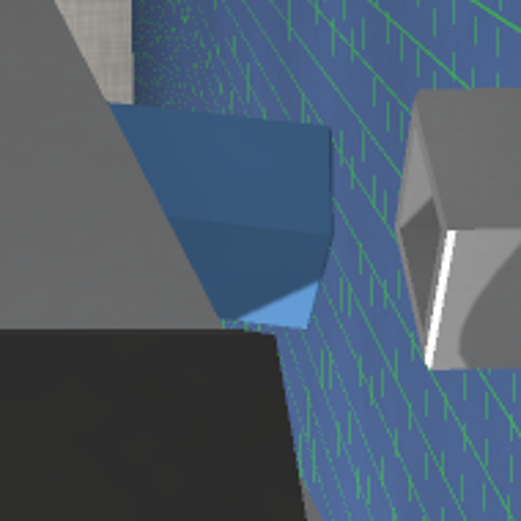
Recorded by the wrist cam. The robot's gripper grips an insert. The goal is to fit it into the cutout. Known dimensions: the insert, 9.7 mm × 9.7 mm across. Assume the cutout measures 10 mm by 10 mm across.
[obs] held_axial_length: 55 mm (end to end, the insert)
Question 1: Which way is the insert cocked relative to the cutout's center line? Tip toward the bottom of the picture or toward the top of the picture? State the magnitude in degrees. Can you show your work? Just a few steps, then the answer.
Tip at (321, 227)
10 mm back along its center line: (171, 210)
If it were straight, that would be at (171, 230)
The difference has a component of 19.8 px toward the top of the picture
At about 14.89 px/mm, that's 19.8 / 14.89 = 1.3 mm
Its tail end leans asin(1.3 / 10) = 7° that way, so its tip points toward the bottom of the picture
=> 7° down
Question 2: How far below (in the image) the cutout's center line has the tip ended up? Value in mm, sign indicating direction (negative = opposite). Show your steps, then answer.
Tip at (321, 227), cutout at (419, 228)
Gap along the axis ≈ 7.2 mm
Pushed straight in, it lands at (431, 226)
Its miss has a component of 2.7 px toward the top of the picture
Scale that way ≈ 14.82 px/mm
Offset = 2.7 / 14.82 = 0.2 mm
=> -0.2
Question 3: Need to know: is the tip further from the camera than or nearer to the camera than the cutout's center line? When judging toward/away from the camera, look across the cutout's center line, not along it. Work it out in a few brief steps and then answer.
Tip at (321, 227), cutout at (419, 228)
Gap along the axis ≈ 7.2 mm
Pushed straight in, it lands at (431, 226)
Its miss has a component of 12.2 px nearer to the camera
Scale that way ≈ 3.02 px/mm
Offset = 12.2 / 3.02 = 4.0 mm
=> Nearer
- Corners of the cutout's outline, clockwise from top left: (415, 126), (441, 229), (423, 332), (399, 228)
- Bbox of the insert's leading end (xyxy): [310, 126, 335, 329]
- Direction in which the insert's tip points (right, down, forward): [0.99, 0.11, -0.10]
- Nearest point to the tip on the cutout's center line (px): (313, 230)
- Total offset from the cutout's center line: 4.0 mm
